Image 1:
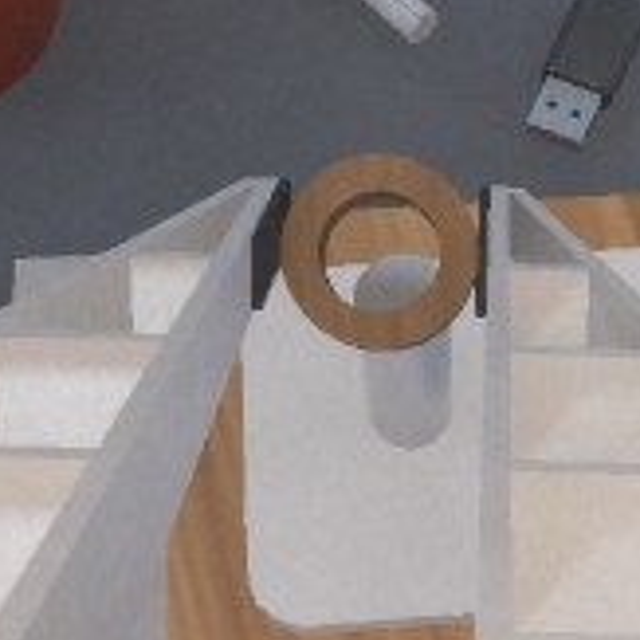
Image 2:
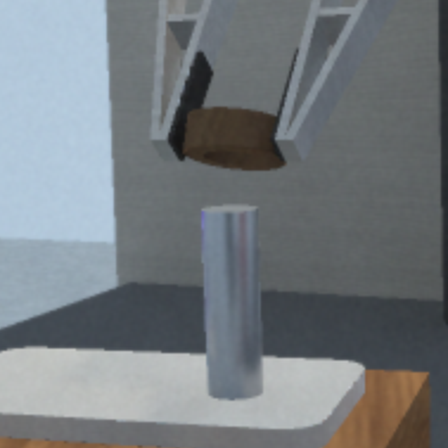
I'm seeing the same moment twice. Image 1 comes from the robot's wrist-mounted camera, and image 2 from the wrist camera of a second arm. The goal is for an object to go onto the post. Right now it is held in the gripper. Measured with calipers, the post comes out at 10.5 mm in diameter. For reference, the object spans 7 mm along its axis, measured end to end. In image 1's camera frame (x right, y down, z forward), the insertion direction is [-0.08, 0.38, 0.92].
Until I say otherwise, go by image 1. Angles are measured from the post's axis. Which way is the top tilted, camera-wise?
Toward the camera.
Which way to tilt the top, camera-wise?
Away from the camera.
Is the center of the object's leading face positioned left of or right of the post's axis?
Left
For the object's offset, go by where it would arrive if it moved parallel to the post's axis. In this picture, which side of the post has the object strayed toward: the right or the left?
It has strayed toward the left.
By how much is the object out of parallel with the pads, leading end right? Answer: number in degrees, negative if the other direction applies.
0
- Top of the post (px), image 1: (402, 298)
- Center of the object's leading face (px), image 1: (383, 258)
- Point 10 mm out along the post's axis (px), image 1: (398, 258)
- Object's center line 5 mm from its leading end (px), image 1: (380, 253)
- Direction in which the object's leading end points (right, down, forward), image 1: [-0.07, 0.05, 1.00]
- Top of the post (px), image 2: (229, 208)
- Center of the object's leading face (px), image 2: (235, 158)
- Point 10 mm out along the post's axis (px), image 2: (227, 155)
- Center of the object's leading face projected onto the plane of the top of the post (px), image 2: (236, 209)
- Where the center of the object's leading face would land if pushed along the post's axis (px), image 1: (387, 295)
